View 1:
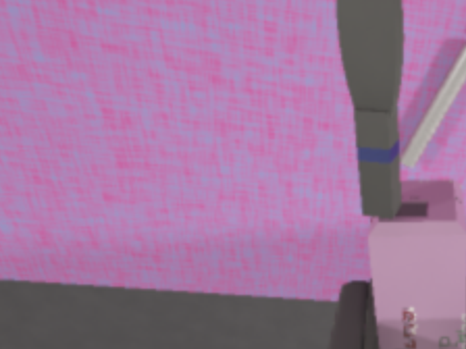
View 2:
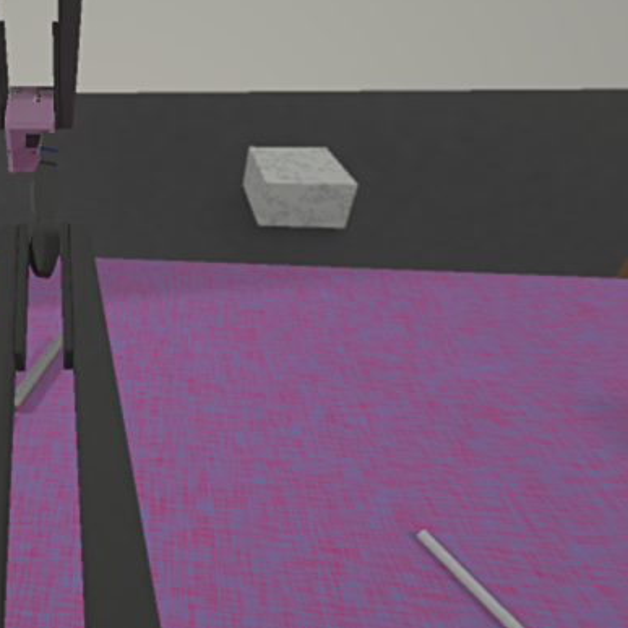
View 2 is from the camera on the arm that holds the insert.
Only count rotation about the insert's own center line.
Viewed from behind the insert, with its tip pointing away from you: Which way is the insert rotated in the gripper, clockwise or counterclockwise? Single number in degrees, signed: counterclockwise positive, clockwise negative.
-13.6

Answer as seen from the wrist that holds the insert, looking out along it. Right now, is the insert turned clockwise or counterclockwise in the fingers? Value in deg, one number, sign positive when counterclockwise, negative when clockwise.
-13.6
